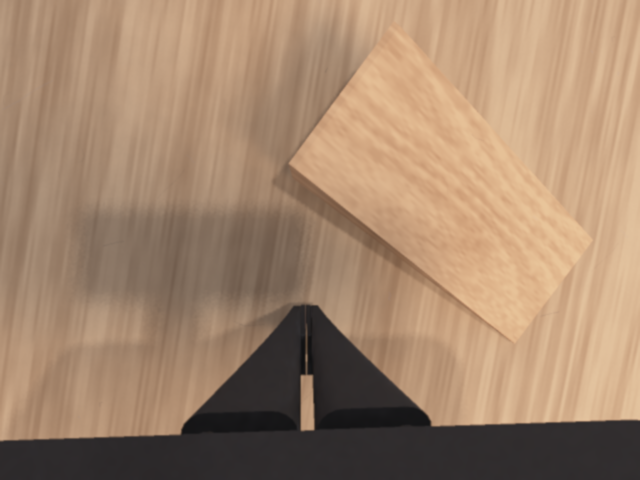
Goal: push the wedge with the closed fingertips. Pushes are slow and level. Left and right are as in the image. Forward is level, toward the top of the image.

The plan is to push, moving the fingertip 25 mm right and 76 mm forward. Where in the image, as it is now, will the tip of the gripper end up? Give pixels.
(378, 102)

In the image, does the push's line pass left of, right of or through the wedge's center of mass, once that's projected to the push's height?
Left of it

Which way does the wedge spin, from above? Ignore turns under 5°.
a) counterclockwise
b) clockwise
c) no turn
b
